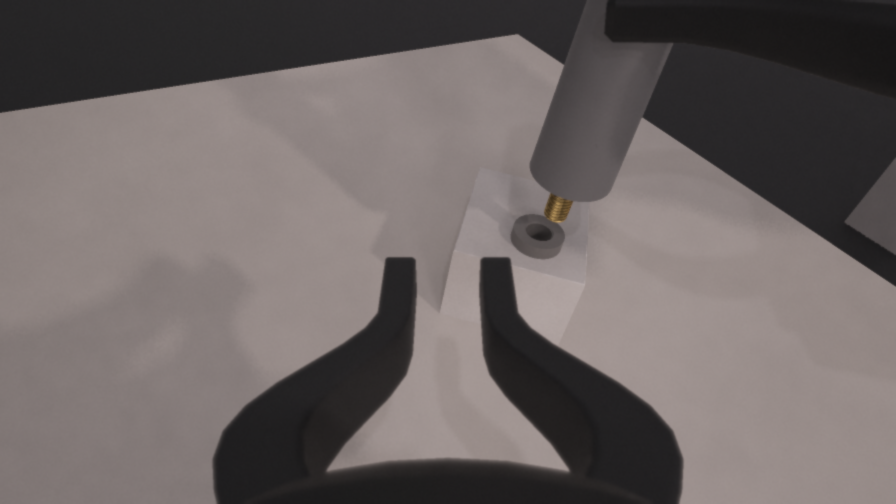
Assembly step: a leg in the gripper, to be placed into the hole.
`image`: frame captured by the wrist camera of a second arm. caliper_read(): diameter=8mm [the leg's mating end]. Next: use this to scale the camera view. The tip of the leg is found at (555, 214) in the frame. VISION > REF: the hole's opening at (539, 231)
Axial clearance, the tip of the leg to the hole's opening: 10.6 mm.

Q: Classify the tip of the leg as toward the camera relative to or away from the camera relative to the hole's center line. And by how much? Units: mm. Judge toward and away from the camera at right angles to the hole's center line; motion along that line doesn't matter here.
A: toward, 3 mm
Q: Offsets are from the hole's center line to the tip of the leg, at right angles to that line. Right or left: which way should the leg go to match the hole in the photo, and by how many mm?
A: Left, 3 mm
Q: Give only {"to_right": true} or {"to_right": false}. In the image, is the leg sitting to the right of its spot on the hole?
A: {"to_right": true}
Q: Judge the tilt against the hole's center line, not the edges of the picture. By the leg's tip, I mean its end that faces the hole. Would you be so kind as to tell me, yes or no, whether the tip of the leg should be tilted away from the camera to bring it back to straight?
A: No
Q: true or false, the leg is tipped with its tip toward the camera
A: false
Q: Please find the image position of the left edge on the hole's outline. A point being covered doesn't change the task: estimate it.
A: (526, 226)
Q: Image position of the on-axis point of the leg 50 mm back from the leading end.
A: (607, 78)
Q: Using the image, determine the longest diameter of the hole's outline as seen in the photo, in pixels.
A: 27 px
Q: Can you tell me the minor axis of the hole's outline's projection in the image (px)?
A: 16 px
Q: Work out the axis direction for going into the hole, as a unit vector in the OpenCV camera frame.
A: [-0.15, 0.72, 0.67]
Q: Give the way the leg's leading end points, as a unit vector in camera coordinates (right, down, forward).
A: [-0.15, 0.68, 0.71]
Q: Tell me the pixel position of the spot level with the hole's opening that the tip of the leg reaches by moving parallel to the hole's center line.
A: (546, 238)
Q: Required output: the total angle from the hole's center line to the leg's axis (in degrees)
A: 3°
